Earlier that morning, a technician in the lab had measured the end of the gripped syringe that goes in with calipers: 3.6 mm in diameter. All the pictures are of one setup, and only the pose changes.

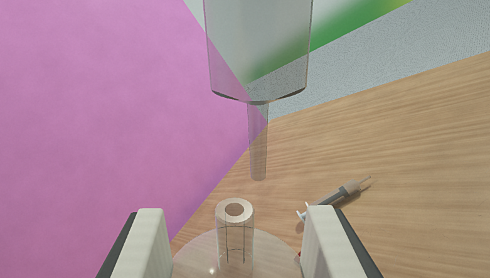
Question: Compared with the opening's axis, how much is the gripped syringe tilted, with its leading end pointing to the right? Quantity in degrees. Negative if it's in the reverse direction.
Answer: 1
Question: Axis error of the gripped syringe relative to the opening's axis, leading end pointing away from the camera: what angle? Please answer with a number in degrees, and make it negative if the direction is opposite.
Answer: 1
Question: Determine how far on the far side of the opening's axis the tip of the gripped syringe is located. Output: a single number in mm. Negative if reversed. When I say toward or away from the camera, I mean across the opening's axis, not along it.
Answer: 0.5
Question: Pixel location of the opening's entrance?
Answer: (234, 209)

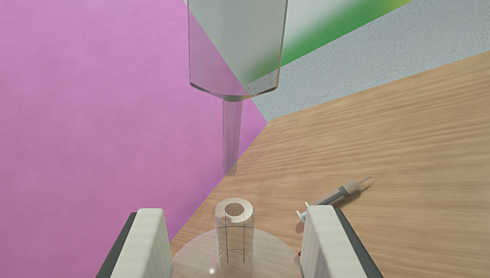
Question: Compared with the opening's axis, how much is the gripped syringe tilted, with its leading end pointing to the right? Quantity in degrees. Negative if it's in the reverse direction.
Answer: -4
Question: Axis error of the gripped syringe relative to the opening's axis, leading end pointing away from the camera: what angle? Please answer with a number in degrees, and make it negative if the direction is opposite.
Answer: -2
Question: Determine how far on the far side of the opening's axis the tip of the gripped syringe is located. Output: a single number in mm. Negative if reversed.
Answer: 2.5
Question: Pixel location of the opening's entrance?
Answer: (234, 209)

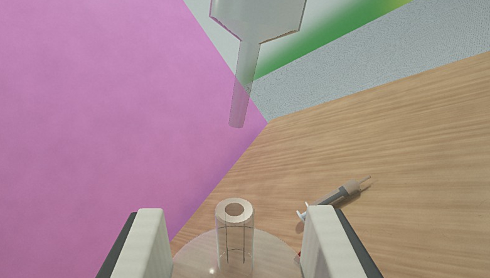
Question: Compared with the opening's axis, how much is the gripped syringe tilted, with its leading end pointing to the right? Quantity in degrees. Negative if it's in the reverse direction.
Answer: -11
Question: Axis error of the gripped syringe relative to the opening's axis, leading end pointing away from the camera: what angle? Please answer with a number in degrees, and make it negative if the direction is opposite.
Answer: -5
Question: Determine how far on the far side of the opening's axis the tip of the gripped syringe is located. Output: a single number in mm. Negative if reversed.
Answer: 4.7
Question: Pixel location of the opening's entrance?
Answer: (234, 209)
